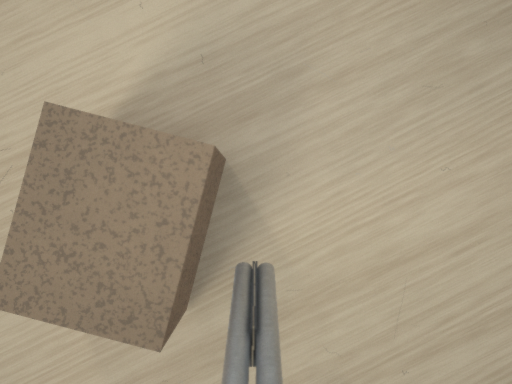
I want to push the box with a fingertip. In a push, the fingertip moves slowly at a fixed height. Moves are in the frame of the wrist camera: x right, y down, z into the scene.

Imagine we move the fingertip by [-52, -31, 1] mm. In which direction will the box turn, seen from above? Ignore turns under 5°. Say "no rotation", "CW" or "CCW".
CCW

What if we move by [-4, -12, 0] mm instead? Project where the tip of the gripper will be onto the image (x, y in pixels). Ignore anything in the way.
[244, 248]
